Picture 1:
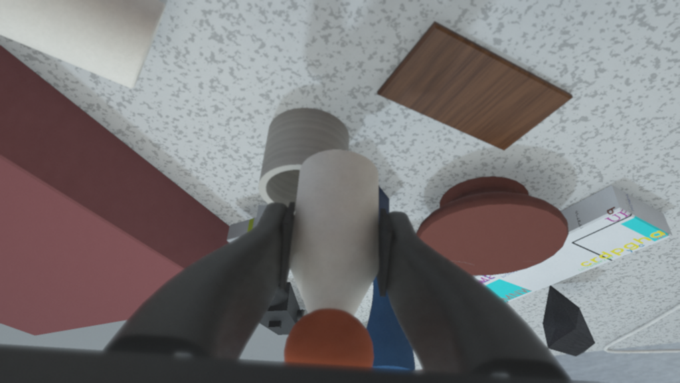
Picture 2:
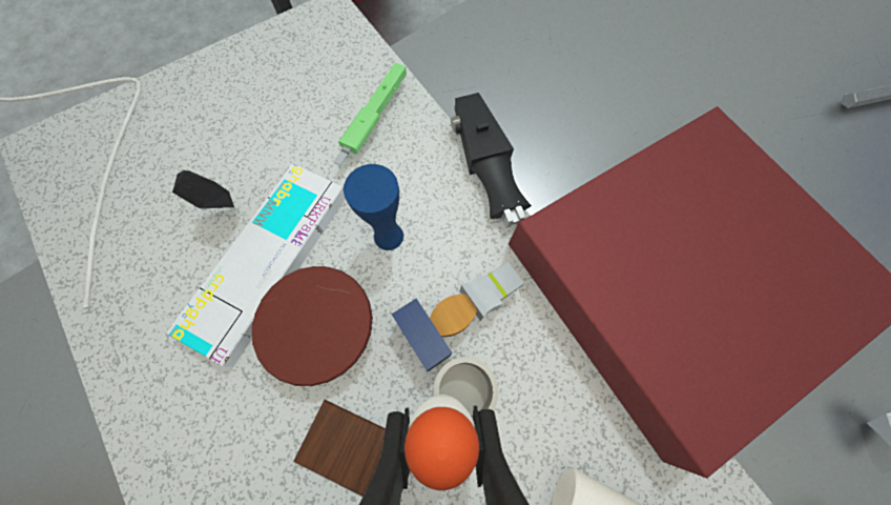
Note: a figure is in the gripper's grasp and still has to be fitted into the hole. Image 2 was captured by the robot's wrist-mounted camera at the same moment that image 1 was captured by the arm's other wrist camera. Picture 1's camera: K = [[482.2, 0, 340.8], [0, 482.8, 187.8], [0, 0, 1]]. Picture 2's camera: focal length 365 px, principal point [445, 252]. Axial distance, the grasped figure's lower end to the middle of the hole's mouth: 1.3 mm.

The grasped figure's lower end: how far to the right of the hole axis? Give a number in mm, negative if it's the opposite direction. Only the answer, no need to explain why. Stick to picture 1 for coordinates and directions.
+10.4

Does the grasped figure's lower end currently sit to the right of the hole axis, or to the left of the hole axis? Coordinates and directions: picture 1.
right

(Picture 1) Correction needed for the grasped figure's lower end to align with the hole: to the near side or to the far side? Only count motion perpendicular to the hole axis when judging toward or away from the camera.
far side
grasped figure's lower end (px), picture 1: [339, 173]
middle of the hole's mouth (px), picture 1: [302, 192]
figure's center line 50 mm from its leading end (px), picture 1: [329, 349]
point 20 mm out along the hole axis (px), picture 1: [296, 249]
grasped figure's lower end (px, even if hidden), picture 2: [441, 424]
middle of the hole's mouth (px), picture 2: [466, 390]
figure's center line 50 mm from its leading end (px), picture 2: [441, 445]
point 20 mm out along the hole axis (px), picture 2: [469, 392]
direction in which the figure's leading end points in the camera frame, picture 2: [-0.01, 0.33, 0.95]
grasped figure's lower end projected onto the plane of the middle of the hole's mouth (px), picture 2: [441, 424]
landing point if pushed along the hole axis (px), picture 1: [339, 170]
